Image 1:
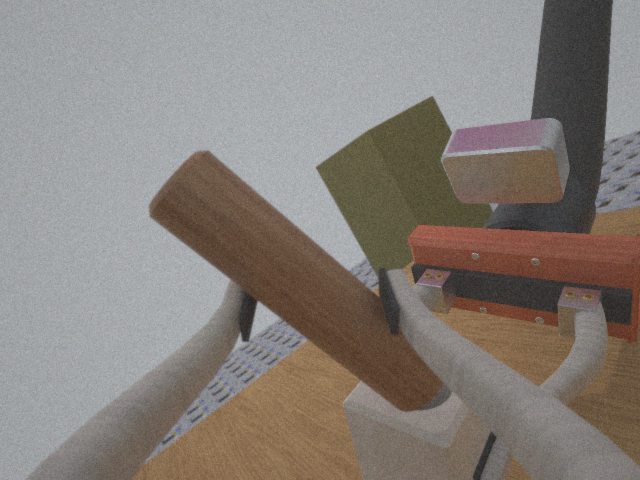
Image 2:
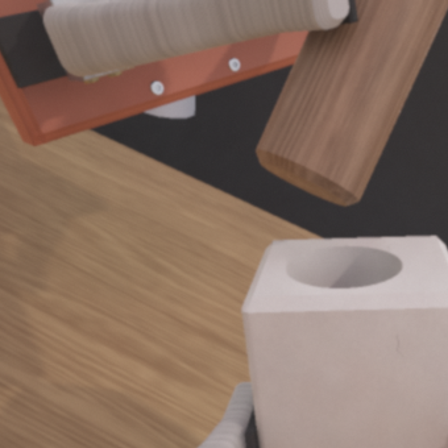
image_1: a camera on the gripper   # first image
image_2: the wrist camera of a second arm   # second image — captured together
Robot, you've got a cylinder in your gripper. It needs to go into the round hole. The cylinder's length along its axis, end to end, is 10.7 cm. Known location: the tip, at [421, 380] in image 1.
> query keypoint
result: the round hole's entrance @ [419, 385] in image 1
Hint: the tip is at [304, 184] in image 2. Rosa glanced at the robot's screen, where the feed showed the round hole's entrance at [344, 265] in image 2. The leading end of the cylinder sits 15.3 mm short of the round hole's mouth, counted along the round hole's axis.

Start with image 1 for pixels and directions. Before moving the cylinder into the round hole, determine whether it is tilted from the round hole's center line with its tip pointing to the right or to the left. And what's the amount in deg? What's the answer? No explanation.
right, 34 deg
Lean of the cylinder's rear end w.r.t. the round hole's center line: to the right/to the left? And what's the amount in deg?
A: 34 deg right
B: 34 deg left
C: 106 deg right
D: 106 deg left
B
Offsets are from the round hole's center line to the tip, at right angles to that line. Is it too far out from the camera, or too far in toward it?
Too far in toward the camera, 14.4 mm.
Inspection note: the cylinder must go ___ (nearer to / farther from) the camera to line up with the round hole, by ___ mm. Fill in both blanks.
Farther from, 14.4 mm
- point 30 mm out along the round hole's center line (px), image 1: [408, 323]
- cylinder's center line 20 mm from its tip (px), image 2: [341, 103]
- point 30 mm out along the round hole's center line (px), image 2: [339, 122]
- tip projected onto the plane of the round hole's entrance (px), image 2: [308, 248]
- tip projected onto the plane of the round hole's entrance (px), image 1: [427, 413]
